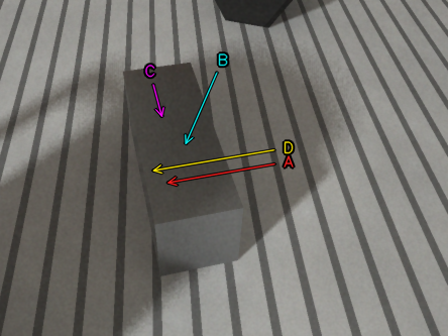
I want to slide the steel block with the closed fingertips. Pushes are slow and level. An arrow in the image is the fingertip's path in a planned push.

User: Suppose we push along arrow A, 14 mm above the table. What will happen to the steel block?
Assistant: It slides, and turns clockwise by about 35° (seen from above).
